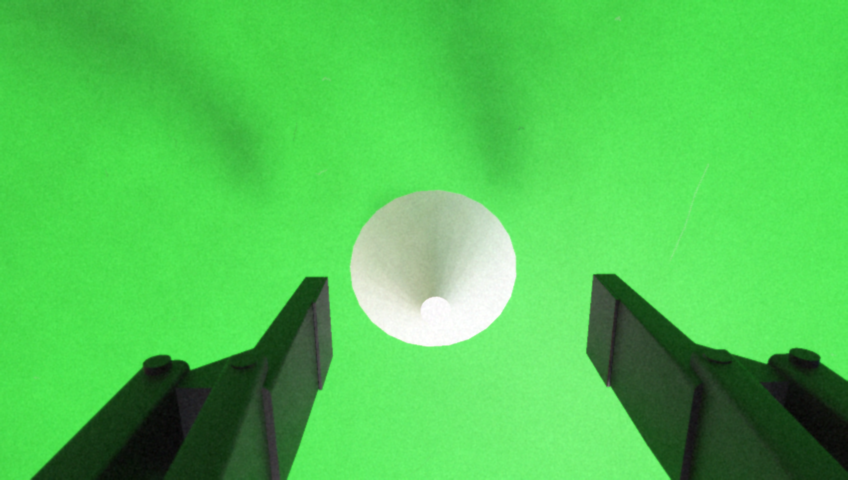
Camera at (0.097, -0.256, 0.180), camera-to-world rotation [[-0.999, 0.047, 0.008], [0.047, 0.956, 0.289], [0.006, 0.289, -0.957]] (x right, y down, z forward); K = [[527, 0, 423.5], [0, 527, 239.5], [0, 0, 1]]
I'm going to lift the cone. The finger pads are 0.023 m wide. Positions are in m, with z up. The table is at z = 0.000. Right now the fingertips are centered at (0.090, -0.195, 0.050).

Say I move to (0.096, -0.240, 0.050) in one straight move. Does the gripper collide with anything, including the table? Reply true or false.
false
